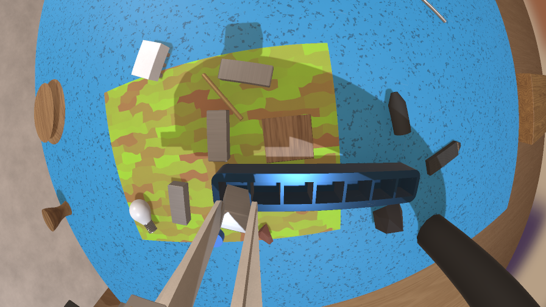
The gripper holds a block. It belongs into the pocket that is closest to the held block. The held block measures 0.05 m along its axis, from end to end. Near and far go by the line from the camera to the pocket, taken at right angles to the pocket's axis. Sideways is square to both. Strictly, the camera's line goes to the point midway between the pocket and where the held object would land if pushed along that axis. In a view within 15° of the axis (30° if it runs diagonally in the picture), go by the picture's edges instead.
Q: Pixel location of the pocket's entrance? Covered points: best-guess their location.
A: (233, 193)

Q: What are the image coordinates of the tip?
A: (235, 193)

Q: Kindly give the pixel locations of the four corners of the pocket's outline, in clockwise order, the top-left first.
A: (218, 181), (247, 182), (248, 204), (220, 203)

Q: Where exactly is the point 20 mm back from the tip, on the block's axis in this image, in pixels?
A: (235, 203)

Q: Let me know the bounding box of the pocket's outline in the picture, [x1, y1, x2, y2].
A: [218, 181, 248, 204]

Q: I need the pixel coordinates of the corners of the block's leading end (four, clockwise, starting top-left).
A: (228, 184), (247, 190), (242, 202), (224, 197)

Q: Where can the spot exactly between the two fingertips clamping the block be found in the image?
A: (238, 207)

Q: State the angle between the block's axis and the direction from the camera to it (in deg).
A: 23°

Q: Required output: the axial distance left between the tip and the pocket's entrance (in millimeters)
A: 2.3 mm

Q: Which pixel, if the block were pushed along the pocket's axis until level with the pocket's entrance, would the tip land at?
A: (236, 192)

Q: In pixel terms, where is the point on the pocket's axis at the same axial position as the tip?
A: (232, 194)

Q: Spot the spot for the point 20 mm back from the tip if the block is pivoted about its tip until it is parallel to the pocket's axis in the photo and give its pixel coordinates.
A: (231, 203)

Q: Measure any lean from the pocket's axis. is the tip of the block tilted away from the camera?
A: yes

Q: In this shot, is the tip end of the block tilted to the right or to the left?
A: It's tilted to the left.

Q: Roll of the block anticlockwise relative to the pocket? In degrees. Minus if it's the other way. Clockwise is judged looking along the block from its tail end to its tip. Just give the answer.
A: -19

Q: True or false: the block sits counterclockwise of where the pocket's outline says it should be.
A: False.

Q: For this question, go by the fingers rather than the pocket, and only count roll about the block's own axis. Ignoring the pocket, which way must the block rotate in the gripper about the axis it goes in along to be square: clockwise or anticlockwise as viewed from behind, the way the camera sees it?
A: anticlockwise

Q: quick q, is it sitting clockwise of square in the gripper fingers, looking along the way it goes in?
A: yes
